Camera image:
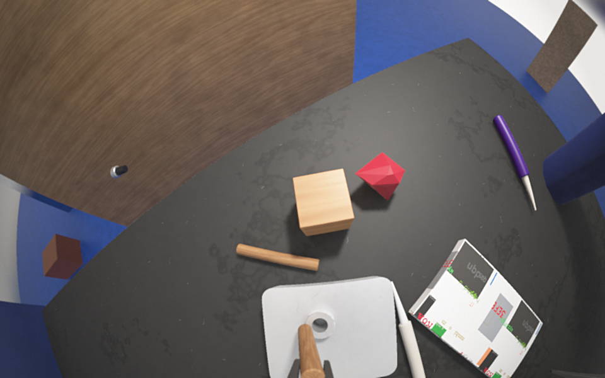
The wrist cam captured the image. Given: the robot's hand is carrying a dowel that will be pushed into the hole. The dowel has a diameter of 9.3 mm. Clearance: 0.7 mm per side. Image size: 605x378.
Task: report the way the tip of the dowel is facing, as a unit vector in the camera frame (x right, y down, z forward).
[-0.03, 0.32, 0.95]
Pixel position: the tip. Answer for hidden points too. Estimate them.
(304, 330)
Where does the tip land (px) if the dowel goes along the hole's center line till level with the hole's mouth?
(304, 329)
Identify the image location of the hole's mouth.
(319, 325)
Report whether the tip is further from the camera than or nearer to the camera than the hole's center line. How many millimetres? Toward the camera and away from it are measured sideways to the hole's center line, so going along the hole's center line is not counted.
further, 5.9 mm
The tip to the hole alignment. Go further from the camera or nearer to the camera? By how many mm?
nearer, 5.9 mm
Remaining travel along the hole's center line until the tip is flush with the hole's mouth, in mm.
Can't tell exactly from this far: probably 0 to 12 mm. A closer look would settle it.
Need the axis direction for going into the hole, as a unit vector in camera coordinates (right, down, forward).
[0.12, 0.34, 0.93]
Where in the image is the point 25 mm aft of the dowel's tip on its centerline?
(306, 342)
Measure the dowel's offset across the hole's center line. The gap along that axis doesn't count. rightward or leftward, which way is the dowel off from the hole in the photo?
leftward
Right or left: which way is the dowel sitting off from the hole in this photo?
left
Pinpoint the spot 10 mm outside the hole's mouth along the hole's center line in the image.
(319, 329)
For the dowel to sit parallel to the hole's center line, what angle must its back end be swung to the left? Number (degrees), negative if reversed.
9
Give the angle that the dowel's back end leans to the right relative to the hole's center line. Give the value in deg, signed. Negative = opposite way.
9
